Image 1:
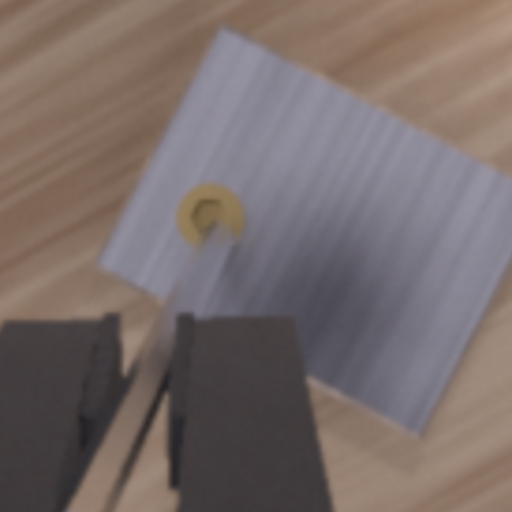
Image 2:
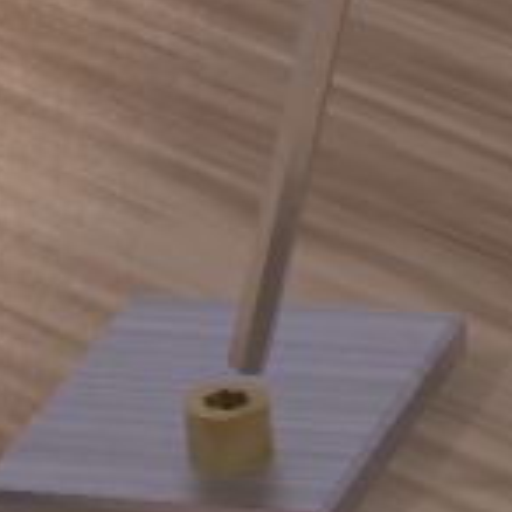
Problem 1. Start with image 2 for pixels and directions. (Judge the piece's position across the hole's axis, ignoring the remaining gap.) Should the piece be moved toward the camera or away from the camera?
toward the camera
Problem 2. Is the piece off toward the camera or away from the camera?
away from the camera
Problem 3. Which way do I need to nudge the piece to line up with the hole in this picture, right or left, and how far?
Left, 2 mm
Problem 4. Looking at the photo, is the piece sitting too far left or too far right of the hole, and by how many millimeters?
Too far right, 2 mm
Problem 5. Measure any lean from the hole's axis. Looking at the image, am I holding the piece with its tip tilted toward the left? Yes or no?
Yes
